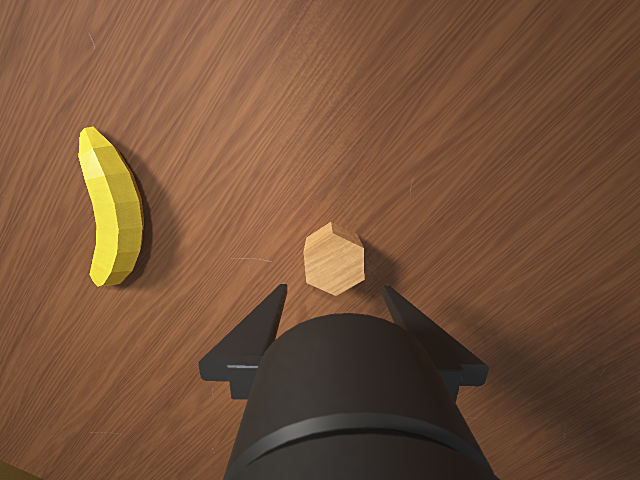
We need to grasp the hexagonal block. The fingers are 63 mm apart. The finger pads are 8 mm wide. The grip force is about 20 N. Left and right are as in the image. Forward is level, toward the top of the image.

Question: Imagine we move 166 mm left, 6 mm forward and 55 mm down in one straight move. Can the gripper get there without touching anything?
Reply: No

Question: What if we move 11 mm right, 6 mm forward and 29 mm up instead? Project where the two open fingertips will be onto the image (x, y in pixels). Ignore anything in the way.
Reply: (299, 305) and (414, 307)

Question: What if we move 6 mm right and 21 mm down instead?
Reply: (299, 274) and (384, 276)

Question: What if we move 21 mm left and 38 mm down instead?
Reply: (267, 265) and (344, 266)

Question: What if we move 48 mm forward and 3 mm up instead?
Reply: (283, 218) and (389, 220)

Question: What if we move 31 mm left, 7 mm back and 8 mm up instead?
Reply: (238, 304) and (336, 305)

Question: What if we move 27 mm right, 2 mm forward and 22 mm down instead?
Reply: (326, 271) and (411, 273)

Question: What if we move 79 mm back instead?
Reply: (291, 380) and (374, 381)

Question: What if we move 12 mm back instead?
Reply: (287, 303) and (380, 305)
